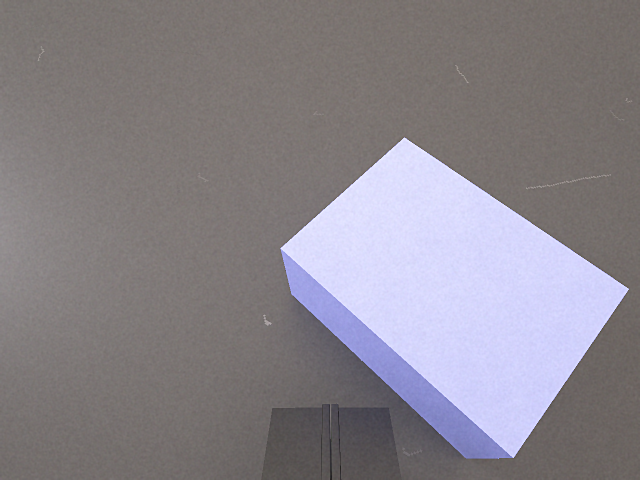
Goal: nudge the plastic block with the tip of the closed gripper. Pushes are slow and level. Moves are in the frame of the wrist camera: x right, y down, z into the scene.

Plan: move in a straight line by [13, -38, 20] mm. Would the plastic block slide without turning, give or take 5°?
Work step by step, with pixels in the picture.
The push goes from [330, 431] to [380, 244].
In the picture, it goes mostly up.
The center of mass is at [434, 291]. Projected to the push's height, it's at [430, 297].
The push's line passes left of the center of mass.
Pushing up, left of the center of mass, turns it clockwise.
Answer: No.

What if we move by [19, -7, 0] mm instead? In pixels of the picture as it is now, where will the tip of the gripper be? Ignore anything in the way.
[421, 396]

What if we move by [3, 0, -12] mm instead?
[350, 462]
